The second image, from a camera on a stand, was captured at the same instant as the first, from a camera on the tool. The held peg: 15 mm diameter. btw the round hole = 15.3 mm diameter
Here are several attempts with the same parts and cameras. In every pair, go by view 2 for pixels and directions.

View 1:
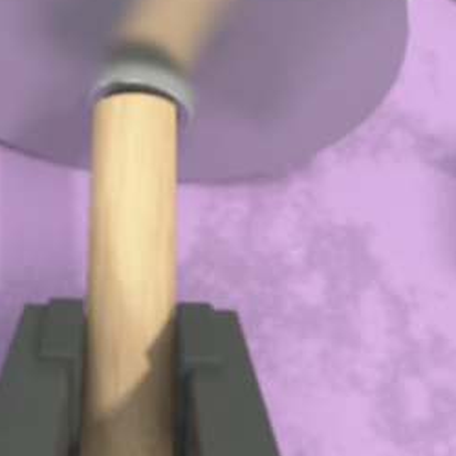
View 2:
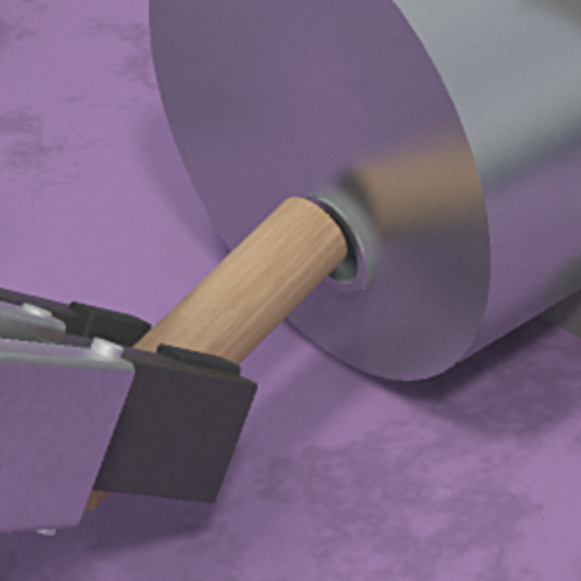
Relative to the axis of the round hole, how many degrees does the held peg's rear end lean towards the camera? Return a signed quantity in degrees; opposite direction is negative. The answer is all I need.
+1
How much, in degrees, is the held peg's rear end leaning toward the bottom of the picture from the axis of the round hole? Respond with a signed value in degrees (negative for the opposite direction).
+14
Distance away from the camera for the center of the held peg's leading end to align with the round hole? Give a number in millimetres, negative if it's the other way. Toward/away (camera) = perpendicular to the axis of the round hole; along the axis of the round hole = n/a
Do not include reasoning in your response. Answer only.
+2.8
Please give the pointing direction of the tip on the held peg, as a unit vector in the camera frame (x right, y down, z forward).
[0.64, -0.57, 0.52]

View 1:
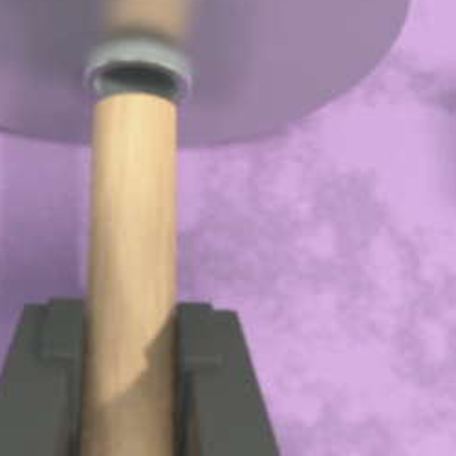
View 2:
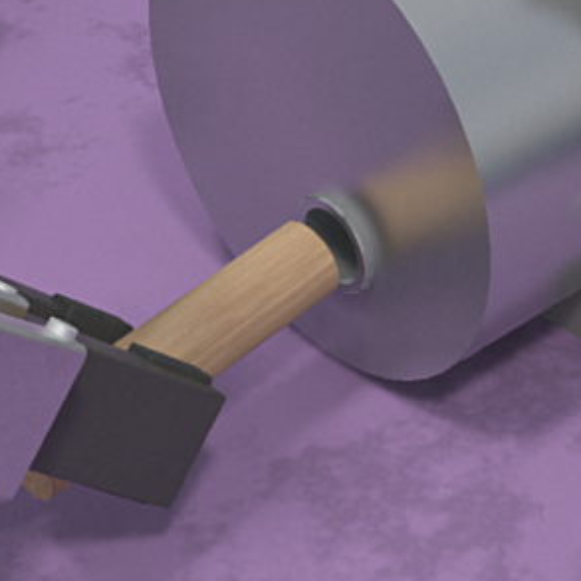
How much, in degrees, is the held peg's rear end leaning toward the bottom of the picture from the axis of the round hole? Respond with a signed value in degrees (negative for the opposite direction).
+6
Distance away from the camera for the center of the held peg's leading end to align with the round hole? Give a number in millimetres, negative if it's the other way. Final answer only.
0.0
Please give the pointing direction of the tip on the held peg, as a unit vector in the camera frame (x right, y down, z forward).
[0.74, -0.47, 0.49]

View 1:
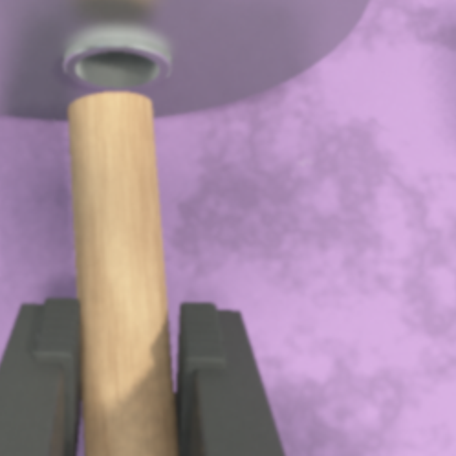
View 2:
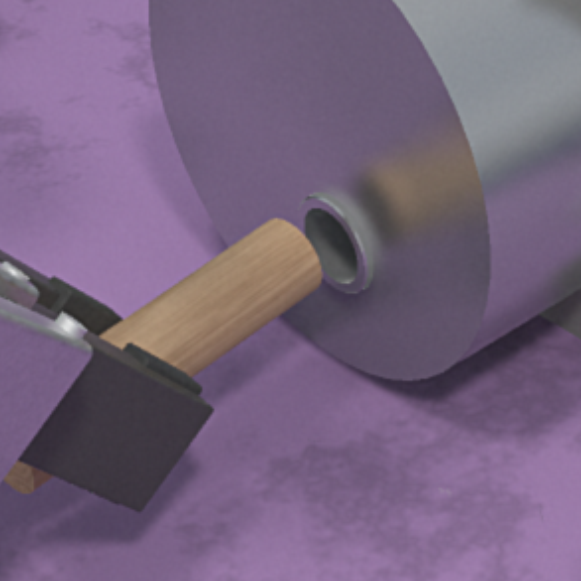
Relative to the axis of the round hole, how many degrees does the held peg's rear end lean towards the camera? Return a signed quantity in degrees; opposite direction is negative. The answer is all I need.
+2
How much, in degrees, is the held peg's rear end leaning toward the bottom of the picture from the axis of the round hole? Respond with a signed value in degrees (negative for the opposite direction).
+5
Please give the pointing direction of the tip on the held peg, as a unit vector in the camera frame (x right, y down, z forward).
[0.73, -0.45, 0.52]

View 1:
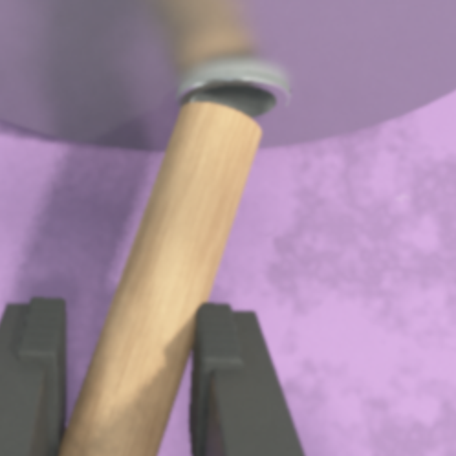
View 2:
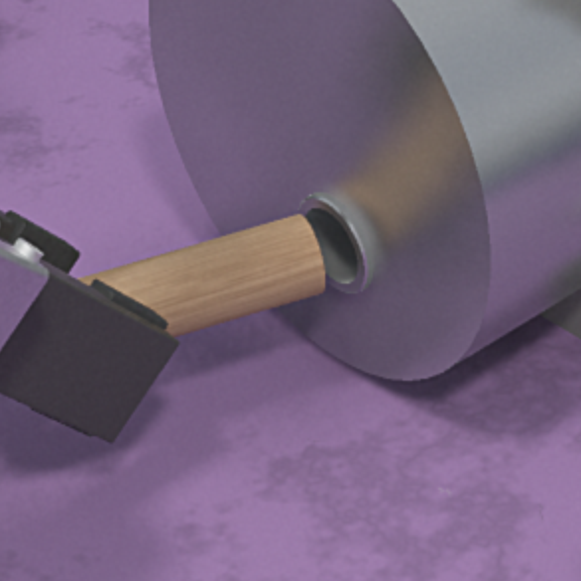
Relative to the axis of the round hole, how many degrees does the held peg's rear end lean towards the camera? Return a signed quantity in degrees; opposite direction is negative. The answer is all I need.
-14
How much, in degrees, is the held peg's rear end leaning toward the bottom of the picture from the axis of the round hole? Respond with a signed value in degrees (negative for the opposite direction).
-12
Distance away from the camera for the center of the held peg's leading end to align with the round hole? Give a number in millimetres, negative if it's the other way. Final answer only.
-2.4
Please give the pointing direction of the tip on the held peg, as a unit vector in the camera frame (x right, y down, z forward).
[0.94, -0.25, 0.24]

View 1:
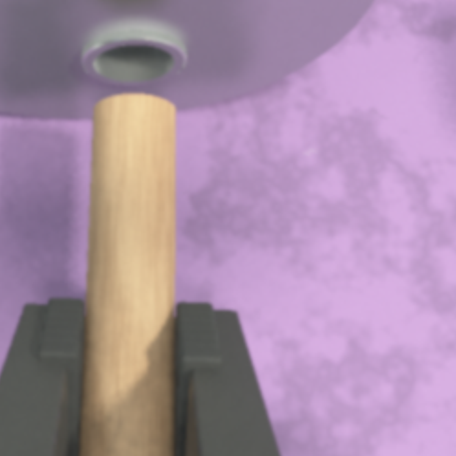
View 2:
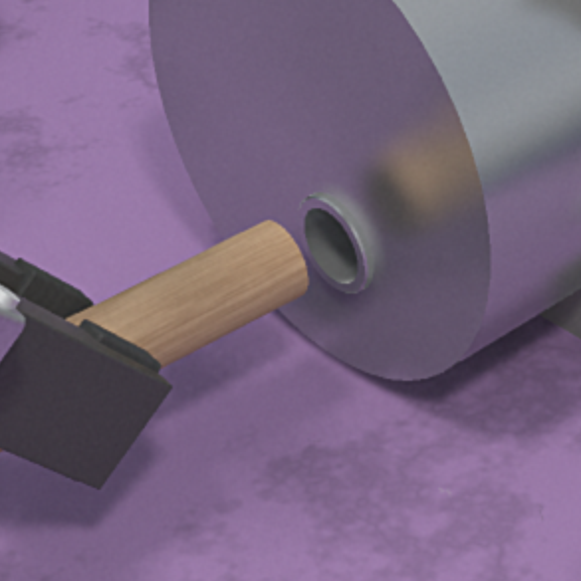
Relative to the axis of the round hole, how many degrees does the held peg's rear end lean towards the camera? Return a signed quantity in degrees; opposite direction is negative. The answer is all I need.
-2
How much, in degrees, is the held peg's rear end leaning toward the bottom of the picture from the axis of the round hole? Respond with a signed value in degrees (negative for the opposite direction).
-2
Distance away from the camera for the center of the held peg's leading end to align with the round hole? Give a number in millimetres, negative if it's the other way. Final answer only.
+1.9
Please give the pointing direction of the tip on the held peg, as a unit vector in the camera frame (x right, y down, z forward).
[0.81, -0.36, 0.46]
